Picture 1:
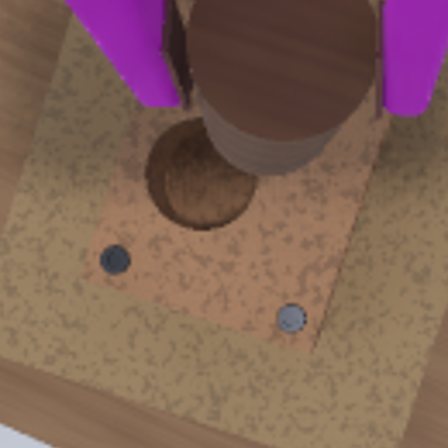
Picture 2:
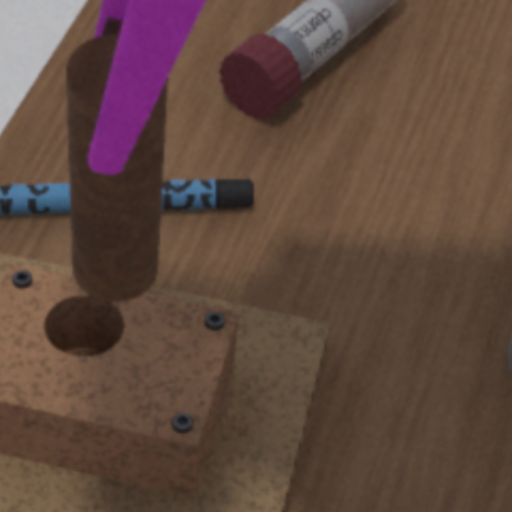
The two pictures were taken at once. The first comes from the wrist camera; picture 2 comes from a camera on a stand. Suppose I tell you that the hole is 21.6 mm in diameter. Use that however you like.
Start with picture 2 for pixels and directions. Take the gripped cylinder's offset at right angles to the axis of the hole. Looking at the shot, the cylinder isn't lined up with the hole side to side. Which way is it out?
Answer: Right

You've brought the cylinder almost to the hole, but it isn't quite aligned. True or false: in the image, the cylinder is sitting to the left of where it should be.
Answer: False

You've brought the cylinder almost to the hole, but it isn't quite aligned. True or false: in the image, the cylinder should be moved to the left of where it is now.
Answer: True

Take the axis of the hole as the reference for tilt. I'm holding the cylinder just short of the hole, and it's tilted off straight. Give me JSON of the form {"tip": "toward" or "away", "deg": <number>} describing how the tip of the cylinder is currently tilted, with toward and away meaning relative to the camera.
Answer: {"tip": "away", "deg": 6}

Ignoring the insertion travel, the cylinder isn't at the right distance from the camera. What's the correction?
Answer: Move it farther from the camera.

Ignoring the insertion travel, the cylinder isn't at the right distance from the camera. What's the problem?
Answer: It's too close to the camera.

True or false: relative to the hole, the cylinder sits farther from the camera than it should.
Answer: False
